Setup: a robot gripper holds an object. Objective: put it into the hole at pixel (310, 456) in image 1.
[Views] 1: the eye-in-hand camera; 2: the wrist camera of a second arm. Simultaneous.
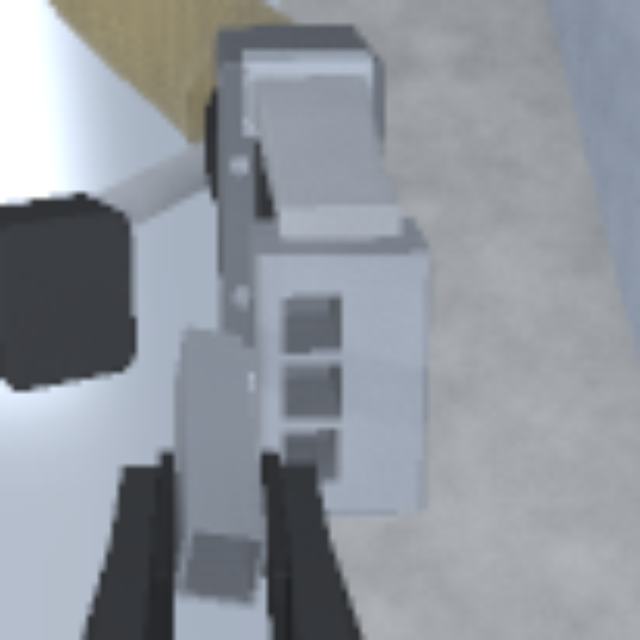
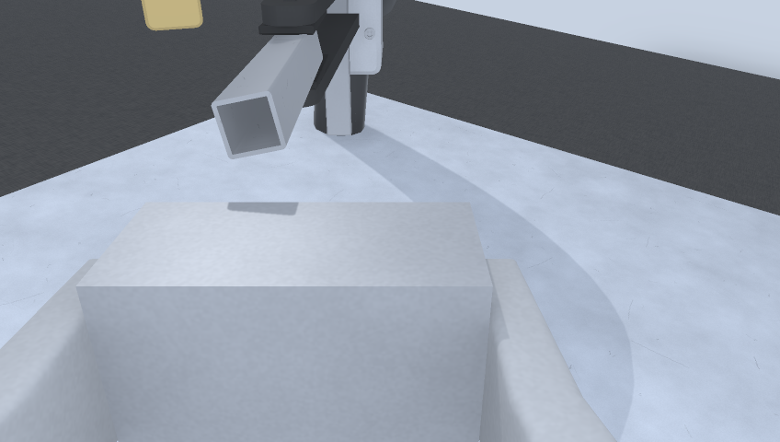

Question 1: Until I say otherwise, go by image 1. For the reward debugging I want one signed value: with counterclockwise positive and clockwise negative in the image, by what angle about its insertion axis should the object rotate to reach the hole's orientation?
11°
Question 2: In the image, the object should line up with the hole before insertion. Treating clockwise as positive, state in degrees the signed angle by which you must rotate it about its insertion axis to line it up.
-11°
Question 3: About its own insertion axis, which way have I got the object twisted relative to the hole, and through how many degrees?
Clockwise, through 11 degrees.
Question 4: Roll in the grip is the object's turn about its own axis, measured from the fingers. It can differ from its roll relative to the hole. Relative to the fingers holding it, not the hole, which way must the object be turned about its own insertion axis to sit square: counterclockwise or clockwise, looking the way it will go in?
Counterclockwise
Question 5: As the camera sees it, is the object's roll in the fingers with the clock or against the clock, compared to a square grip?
with the clock
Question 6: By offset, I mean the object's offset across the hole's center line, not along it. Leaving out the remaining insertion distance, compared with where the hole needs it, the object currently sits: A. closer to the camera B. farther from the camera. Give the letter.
A
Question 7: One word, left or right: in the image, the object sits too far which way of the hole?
left
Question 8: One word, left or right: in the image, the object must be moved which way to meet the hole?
right
